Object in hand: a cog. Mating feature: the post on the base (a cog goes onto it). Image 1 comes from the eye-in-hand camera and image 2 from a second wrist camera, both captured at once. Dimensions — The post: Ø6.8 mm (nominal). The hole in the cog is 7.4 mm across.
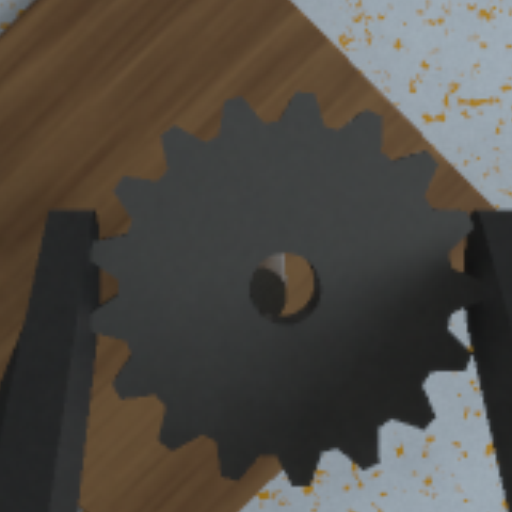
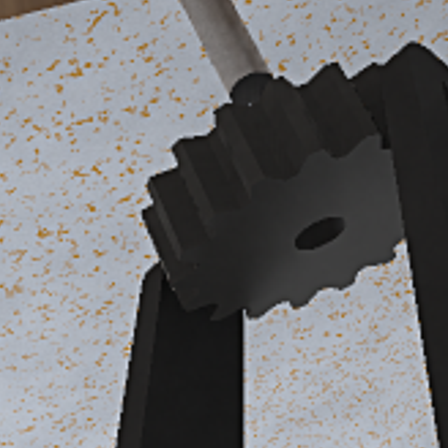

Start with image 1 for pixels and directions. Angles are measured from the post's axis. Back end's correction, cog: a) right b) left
b
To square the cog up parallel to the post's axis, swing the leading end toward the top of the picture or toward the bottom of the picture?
up
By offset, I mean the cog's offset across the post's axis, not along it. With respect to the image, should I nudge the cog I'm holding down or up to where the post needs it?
down
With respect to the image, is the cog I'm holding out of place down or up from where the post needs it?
up
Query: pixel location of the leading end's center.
(280, 282)
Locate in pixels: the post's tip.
(258, 295)
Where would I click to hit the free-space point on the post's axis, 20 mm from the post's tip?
(257, 319)
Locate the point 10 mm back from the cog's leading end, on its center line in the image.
(284, 288)
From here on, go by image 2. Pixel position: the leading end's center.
(284, 164)
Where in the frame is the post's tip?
(252, 88)
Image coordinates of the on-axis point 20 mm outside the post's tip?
(310, 198)
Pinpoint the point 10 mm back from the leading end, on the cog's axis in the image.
(315, 223)
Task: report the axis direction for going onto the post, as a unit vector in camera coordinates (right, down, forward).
[-0.38, -0.73, 0.57]
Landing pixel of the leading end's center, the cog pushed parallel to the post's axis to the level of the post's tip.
(253, 106)
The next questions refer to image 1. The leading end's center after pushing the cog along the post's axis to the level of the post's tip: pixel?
(280, 271)
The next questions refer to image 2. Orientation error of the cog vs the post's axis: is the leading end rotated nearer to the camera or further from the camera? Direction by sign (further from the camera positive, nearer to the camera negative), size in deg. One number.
-4
